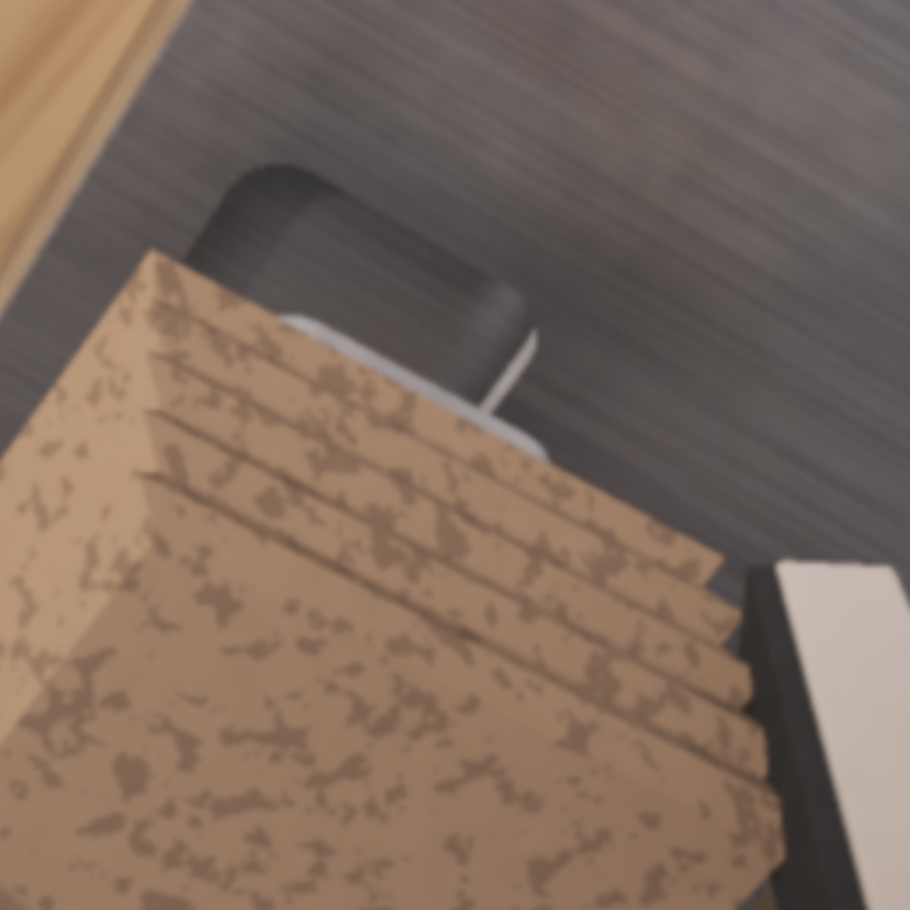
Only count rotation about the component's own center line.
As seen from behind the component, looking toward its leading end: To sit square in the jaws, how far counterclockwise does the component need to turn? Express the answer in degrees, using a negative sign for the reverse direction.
32
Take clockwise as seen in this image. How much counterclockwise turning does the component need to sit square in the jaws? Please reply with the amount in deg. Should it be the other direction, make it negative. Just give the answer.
32
